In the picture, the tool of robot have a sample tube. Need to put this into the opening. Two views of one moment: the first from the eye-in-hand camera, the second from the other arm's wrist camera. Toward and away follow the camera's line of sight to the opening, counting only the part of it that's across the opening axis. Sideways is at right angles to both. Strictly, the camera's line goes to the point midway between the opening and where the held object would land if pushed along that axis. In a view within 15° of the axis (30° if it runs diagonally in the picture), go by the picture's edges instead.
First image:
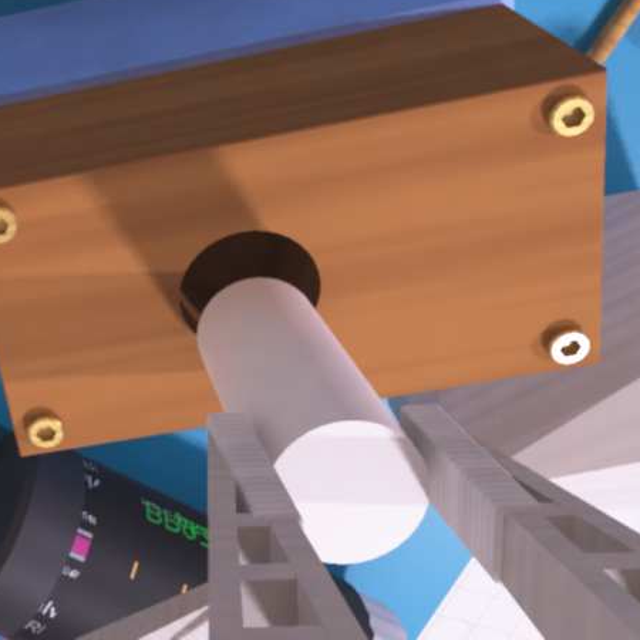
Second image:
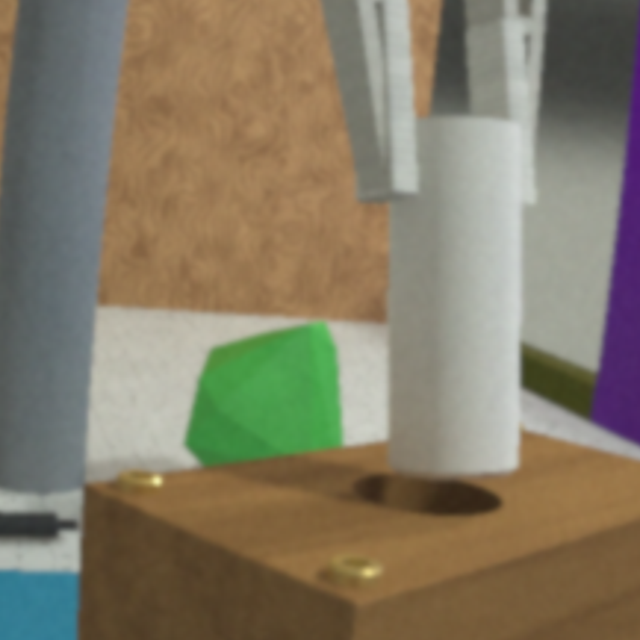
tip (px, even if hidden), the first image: (255, 331)
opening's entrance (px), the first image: (249, 293)
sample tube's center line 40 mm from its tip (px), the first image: (325, 455)
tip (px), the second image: (452, 471)
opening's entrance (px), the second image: (427, 493)
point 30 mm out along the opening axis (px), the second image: (451, 289)
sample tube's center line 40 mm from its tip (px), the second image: (455, 189)
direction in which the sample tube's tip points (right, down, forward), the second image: [-0.01, 1.00, 0.01]
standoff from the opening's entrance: 4 mm
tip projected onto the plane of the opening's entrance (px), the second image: (448, 501)
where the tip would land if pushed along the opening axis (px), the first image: (249, 316)
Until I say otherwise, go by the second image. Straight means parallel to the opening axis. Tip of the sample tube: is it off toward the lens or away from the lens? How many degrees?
Toward the lens, 6.4°
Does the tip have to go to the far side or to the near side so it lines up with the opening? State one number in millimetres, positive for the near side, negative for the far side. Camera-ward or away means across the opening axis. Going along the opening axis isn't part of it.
-3
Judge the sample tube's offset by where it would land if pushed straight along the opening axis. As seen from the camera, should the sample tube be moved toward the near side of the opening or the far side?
far
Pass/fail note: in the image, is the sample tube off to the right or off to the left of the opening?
Off to the right
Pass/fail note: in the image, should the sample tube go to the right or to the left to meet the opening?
To the left
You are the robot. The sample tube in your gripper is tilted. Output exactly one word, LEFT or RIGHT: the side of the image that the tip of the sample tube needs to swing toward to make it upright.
LEFT
